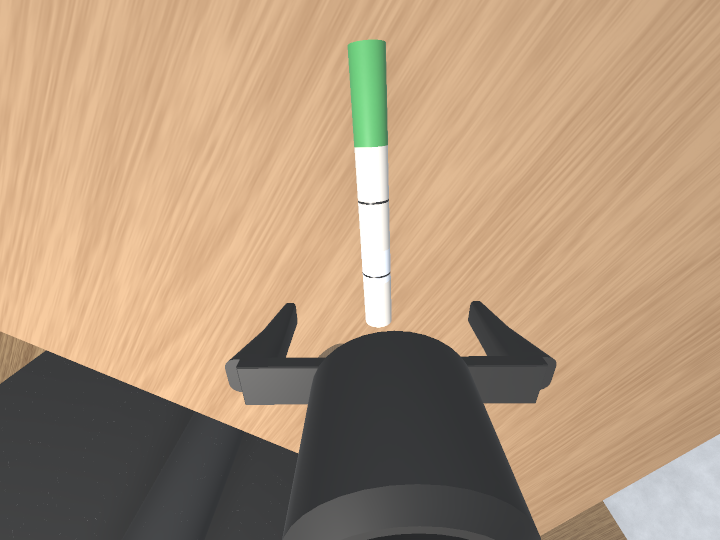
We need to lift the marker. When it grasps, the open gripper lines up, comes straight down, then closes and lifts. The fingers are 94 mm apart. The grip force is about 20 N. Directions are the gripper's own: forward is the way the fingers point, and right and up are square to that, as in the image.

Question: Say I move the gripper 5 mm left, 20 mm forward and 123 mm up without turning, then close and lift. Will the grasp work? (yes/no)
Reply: yes

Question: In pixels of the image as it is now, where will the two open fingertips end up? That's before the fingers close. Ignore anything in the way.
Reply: [264, 48] and [483, 43]

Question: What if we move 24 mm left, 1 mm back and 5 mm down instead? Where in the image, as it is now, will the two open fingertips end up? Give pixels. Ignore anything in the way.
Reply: [253, 322] and [424, 320]

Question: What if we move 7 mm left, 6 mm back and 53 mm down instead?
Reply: [293, 392] and [449, 391]

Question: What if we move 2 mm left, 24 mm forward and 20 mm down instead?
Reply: [304, 318] and [450, 317]

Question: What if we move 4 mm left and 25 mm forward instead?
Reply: [297, 290] and [450, 289]
